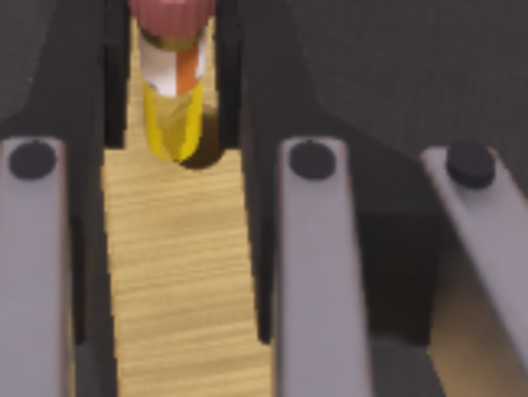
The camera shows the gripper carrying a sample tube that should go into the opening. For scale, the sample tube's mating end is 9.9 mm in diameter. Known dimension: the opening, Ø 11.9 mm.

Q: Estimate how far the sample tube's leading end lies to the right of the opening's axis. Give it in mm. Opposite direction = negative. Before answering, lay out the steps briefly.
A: Lower end at (172, 134), opening at (196, 135)
Gap along the axis ≈ 1.9 mm
Pushed straight in, it lands at (172, 137)
Its miss has a component of 23.5 px left
Scale that way ≈ 5.46 px/mm
Offset = 23.5 / 5.46 = 4.3 mm
Final answer: -4.3
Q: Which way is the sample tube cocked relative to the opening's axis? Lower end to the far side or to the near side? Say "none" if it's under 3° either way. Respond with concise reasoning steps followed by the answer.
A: Lower end at (172, 134)
50 mm back along its center line: (172, 24)
If it were straight, that would be at (172, 24)
The difference has a component of 0.0 px to the far side
At about 6.91 px/mm, that's 0.0 / 6.91 = 0.0 mm
Its upper end leans asin(0.0 / 50) = 0° that way
Final answer: none
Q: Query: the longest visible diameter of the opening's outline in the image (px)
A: 69 px
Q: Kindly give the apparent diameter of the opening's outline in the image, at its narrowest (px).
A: 64 px
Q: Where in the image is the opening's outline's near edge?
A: (195, 170)
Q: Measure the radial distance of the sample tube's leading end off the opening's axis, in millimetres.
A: 4.3 mm
